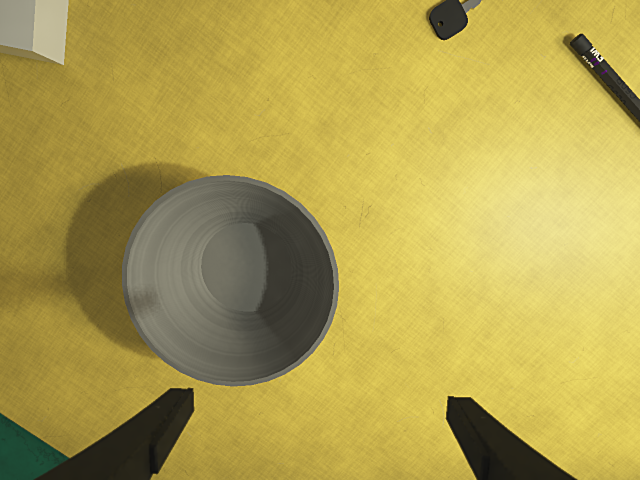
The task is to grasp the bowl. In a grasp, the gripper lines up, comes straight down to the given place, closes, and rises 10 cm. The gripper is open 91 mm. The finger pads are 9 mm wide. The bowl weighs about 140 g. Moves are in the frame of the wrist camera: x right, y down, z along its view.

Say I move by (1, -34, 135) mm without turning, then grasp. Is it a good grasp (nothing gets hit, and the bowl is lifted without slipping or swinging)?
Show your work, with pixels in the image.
Open fingertips: (260, 272) and (383, 275)
Their height above the table: 30 mm
Way in: clear.
The fingers overlap it by 25 mm from their tips.
Width at the pads: 18 mm
Once gripped, the pads press on it about 15° from head-on.
Weight: about 140 g
Center of mass: (240, 274), 65 mm horizontally from the middle of where it's gripped
That's more twist than the pads can resist.
Answer: No.
